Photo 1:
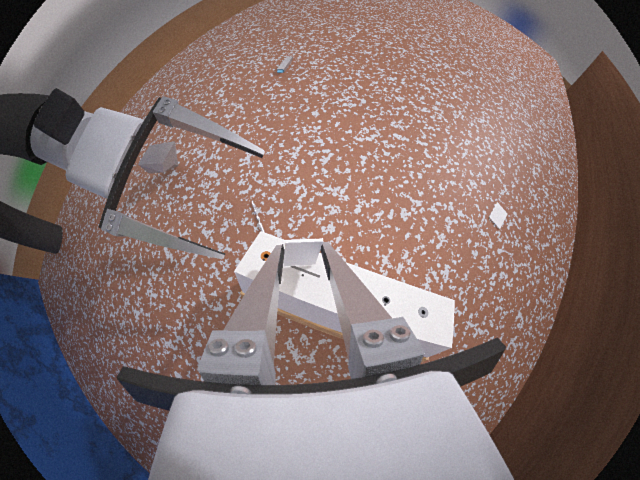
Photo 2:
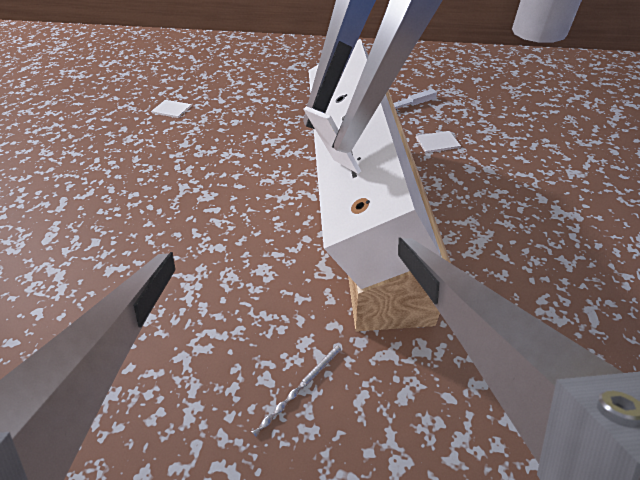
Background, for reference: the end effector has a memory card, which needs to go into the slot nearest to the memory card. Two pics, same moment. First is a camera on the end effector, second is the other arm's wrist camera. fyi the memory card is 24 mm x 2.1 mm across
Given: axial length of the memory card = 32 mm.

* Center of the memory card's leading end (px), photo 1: (299, 264)
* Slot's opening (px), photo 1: (304, 271)
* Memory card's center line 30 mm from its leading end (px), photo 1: (304, 242)
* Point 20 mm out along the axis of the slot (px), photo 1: (306, 256)
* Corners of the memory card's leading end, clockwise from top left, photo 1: (282, 263), (314, 262), (315, 264), (283, 266)
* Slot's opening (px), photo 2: (352, 162)
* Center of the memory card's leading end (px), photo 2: (347, 165)
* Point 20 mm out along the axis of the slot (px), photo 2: (333, 133)
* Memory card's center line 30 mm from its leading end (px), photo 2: (318, 115)
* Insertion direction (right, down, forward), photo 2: [0.50, 0.56, 0.66]
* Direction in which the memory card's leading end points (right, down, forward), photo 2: [0.47, 0.63, 0.62]
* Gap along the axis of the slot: 4 mm
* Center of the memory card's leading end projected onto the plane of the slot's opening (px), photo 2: (350, 170)
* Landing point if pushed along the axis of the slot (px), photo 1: (299, 266)
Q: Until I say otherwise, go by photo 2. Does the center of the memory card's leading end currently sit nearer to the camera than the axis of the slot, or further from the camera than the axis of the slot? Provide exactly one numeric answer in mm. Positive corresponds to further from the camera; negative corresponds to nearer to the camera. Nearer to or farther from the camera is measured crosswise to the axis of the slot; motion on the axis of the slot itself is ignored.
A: -5
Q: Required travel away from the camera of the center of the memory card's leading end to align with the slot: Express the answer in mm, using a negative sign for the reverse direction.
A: 5
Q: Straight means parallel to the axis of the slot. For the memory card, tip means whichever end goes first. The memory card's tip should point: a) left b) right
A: b
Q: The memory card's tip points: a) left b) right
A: a
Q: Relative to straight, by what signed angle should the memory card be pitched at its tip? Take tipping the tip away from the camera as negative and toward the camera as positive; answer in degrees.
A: -4°
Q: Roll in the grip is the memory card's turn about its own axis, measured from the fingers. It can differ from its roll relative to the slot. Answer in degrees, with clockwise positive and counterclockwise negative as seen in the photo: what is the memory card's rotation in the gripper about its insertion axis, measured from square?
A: -4°
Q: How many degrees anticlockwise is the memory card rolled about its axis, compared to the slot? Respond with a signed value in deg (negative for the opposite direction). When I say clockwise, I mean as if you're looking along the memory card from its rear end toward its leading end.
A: 30
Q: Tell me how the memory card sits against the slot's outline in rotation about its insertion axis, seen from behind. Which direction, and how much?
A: Counterclockwise, 30 degrees
